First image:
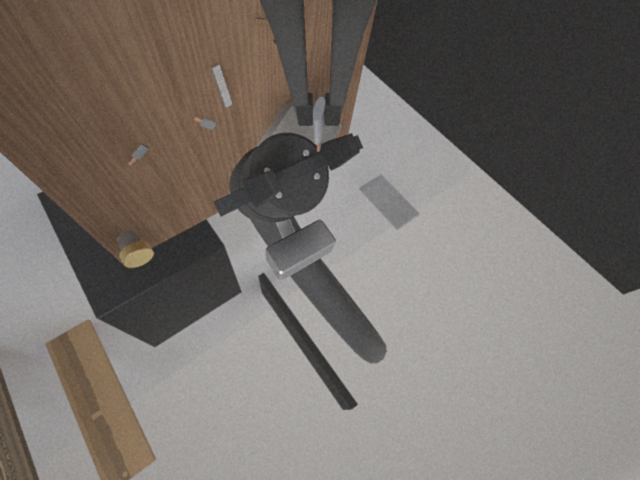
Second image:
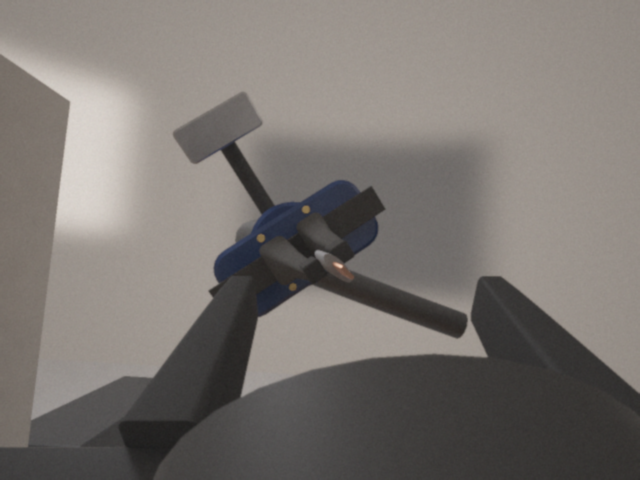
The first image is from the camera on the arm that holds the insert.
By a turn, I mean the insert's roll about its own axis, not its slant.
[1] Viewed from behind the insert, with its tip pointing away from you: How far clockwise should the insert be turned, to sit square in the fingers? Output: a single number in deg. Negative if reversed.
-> -13
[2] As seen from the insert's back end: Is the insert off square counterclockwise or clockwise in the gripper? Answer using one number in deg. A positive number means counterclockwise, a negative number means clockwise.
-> -13
